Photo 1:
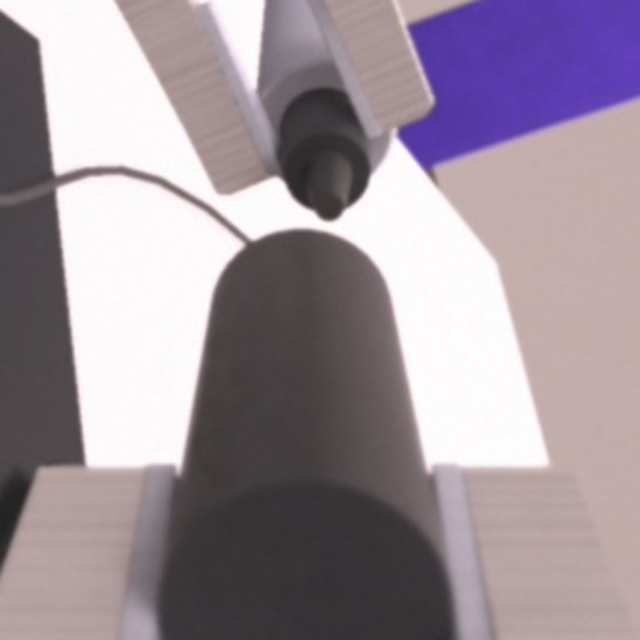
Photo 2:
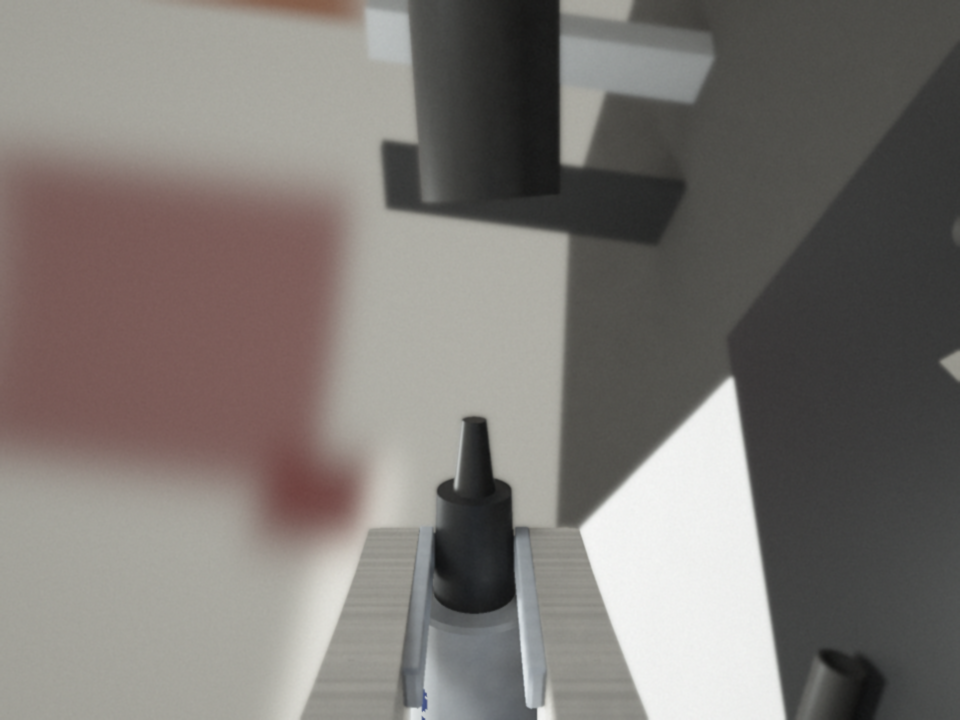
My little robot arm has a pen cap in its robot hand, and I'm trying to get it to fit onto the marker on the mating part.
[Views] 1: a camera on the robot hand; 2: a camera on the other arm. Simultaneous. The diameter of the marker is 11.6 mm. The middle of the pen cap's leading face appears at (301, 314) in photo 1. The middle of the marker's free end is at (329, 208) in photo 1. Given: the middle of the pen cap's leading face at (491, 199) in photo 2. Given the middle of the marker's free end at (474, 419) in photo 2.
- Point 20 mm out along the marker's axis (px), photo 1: (334, 294)
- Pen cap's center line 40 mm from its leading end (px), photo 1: (304, 577)
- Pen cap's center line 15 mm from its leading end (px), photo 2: (485, 58)
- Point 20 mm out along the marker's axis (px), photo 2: (474, 266)
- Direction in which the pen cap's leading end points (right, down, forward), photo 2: [0.05, 0.95, 0.30]
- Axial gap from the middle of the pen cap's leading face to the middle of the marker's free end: 27.9 mm
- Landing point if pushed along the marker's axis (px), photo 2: (489, 427)
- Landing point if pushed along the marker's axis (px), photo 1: (300, 189)
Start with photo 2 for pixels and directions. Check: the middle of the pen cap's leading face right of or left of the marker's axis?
Right
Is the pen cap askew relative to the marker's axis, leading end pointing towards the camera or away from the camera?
Away
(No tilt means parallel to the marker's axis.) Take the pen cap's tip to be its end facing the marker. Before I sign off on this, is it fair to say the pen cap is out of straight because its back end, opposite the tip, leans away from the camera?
No
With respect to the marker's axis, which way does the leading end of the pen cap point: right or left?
Right
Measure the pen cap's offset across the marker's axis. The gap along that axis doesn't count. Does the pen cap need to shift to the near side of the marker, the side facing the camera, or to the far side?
far
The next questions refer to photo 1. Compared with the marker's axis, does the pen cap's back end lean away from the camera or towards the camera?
Towards
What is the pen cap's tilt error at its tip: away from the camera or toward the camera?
The tip is off by 7° away from the camera.
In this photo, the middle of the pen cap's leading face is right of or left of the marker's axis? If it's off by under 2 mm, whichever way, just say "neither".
Left
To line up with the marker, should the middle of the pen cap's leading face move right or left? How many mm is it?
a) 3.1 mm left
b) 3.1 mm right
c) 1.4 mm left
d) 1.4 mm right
b
